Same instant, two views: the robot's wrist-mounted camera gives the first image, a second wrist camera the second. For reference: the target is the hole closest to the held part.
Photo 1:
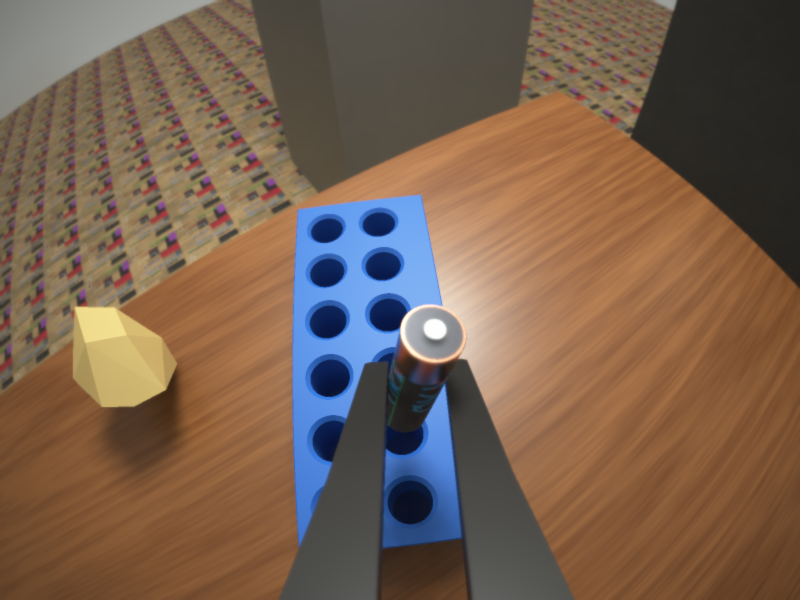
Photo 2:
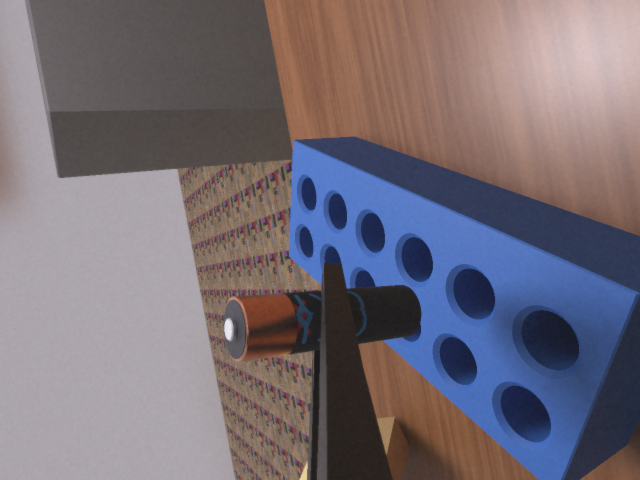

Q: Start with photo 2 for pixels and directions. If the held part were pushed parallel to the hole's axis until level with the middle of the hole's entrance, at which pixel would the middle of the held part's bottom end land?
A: (470, 290)
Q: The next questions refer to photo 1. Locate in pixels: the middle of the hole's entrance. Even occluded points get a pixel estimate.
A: (401, 433)
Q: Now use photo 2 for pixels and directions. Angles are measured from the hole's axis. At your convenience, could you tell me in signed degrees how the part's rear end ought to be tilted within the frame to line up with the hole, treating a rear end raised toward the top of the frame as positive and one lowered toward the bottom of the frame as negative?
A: -8°
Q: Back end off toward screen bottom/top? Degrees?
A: Toward screen top, 8°
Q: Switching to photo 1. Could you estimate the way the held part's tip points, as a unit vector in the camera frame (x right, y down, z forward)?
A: [-0.14, 0.55, 0.82]
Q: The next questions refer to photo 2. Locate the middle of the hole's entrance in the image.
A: (469, 295)
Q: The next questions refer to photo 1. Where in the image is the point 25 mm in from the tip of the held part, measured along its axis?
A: (416, 379)
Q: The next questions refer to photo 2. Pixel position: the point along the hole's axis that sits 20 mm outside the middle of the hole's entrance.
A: (420, 310)
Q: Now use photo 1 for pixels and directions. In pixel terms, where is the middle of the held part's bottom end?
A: (403, 411)
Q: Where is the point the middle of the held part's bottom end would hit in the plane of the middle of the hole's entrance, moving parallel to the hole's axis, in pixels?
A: (406, 432)
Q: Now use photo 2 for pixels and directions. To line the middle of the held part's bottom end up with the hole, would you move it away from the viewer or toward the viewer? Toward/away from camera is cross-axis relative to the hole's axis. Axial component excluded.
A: Away
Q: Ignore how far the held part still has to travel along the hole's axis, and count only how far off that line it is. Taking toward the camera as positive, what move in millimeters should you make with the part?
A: -1.1 mm
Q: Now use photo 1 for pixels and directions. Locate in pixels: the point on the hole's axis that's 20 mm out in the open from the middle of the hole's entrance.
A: (399, 417)
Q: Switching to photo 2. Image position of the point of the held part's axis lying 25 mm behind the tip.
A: (328, 318)
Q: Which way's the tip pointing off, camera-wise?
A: Away from the camera.
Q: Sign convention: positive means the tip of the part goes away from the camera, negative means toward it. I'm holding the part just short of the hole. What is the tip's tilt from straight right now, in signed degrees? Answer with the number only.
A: 6
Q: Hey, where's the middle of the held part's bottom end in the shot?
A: (403, 310)
